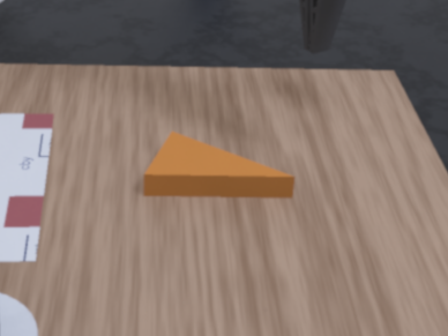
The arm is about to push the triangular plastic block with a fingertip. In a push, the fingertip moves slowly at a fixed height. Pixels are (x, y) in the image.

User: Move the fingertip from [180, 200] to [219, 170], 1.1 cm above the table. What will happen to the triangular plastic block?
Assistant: It slides, and turns counterclockwise by about 30° (seen from above).

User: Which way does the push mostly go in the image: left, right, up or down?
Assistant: right
